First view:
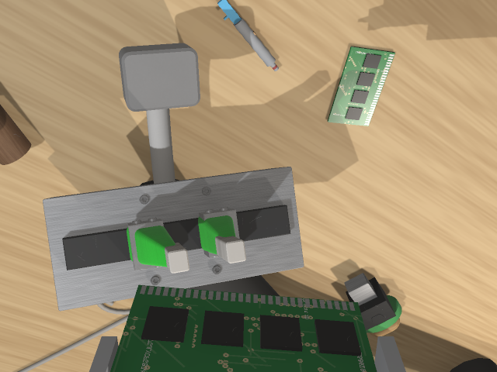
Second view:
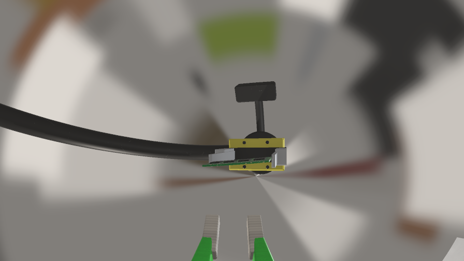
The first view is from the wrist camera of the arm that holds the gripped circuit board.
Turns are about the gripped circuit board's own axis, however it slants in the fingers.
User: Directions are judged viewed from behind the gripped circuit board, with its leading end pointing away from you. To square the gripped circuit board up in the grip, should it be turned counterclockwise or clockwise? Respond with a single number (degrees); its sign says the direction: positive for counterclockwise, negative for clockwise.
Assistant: +5
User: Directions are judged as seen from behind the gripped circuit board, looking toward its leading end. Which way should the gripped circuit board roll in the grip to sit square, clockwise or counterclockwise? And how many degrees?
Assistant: counterclockwise, 5 degrees
